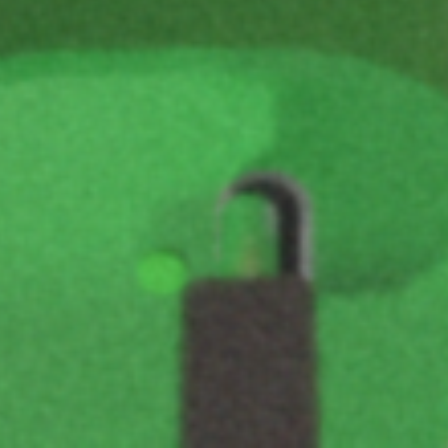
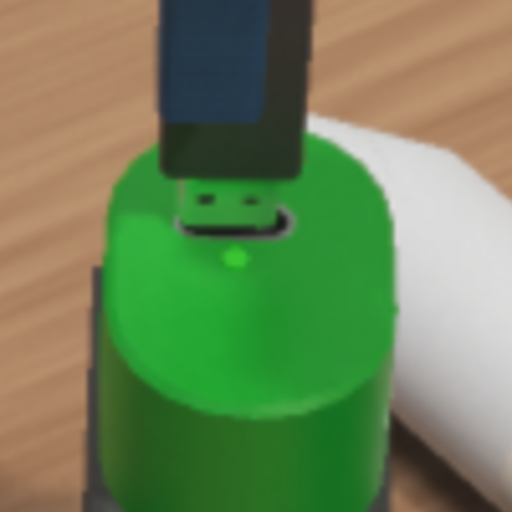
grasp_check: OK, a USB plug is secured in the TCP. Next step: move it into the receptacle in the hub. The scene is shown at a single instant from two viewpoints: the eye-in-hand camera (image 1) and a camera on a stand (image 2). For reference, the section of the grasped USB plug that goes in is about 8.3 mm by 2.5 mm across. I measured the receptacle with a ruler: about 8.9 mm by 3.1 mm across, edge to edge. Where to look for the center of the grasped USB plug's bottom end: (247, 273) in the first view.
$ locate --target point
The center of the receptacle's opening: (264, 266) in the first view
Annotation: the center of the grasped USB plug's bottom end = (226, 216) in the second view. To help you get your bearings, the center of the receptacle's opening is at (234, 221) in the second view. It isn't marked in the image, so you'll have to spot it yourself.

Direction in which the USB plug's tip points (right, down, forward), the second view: [-0.06, 0.71, 0.70]
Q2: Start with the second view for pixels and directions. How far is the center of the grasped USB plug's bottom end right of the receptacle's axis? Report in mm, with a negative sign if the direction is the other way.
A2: -0.7
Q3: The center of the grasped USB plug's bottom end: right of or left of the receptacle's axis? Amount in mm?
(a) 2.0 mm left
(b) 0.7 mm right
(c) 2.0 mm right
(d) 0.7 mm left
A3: d
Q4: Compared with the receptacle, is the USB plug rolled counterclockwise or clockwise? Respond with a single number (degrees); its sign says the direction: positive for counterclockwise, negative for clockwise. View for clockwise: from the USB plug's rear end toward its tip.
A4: 0
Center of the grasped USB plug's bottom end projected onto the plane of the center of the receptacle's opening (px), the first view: (247, 253)
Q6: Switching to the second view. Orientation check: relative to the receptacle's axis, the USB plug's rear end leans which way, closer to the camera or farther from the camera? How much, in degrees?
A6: 0°
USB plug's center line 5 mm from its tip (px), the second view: (228, 174)
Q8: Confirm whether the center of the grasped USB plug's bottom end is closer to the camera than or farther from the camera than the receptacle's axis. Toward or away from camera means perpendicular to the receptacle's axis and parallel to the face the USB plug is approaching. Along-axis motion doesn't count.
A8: Closer
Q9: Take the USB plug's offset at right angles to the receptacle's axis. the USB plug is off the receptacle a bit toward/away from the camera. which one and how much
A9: toward, 0.8 mm
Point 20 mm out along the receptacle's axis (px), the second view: (245, 49)
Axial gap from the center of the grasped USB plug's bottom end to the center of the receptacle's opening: 1.3 mm
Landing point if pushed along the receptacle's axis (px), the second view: (225, 227)
